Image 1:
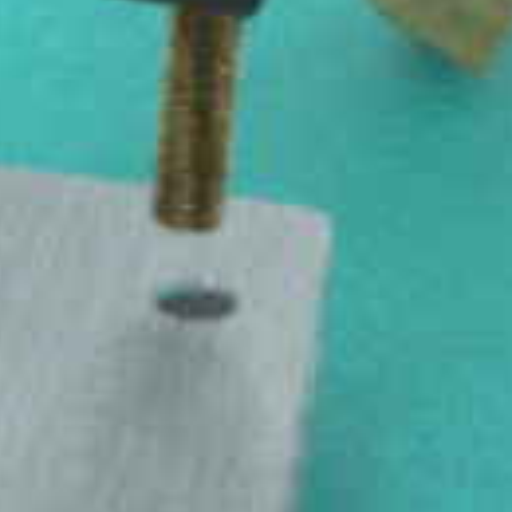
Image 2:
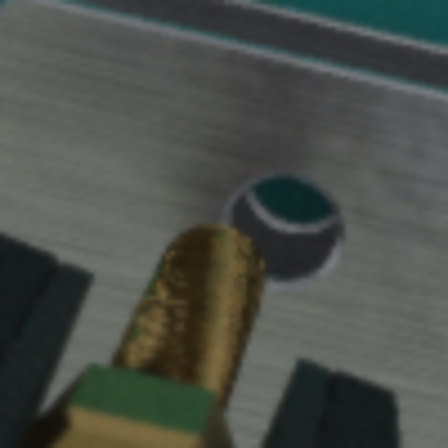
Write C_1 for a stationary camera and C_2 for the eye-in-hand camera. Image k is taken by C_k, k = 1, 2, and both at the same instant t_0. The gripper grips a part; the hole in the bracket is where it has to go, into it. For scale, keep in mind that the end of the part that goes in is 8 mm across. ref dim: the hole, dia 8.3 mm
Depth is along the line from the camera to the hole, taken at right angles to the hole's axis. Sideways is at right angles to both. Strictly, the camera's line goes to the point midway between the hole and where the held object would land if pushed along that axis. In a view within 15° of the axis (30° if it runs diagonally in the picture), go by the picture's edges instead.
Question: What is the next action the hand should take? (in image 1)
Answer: Shift the part 0.002 m right and 0.004 m toward the camera. Then slide it straight in.

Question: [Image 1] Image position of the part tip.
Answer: (186, 219)

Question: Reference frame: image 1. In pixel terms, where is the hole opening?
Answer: (195, 299)

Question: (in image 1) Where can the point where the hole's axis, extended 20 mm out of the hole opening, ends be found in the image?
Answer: (209, 134)

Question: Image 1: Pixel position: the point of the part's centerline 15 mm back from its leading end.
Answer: (198, 94)

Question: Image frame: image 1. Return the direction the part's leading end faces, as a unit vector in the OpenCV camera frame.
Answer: [-0.01, 0.92, 0.39]

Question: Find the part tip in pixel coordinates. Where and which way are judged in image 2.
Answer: (213, 273)

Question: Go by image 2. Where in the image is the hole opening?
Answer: (282, 231)

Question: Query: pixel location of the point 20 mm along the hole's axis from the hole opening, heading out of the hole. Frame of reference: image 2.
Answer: (253, 318)

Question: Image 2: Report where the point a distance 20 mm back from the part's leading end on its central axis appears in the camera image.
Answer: (176, 366)

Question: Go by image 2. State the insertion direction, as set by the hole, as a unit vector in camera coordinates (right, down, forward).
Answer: [0.01, -0.25, 0.97]

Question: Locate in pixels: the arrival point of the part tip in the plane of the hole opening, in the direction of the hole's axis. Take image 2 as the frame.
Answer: (225, 243)

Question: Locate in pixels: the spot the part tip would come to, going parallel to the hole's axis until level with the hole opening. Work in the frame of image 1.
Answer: (181, 279)

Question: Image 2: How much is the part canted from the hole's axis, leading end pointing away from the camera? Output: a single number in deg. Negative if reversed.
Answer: +1

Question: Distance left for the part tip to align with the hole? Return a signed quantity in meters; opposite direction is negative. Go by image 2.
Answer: -0.004

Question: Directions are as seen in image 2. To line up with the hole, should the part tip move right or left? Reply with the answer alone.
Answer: right
